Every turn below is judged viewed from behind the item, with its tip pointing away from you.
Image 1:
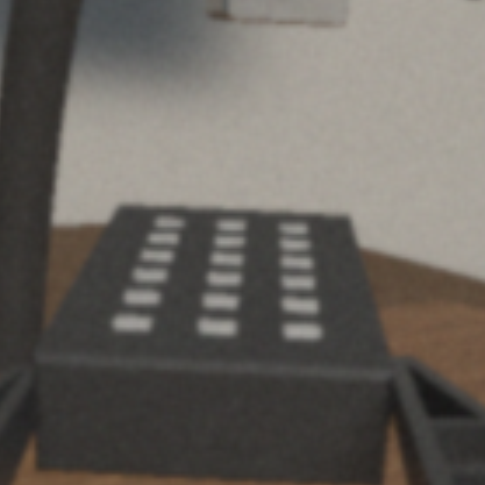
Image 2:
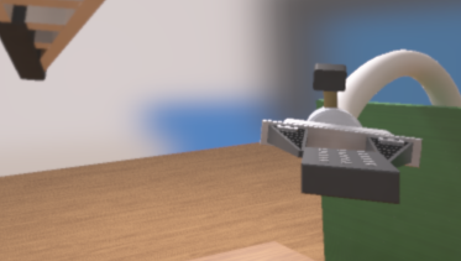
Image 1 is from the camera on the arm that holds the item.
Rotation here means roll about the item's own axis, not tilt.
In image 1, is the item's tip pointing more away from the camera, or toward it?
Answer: away

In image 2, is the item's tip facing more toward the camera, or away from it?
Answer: toward

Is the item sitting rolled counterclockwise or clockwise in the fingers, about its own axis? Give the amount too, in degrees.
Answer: clockwise, 4.3°
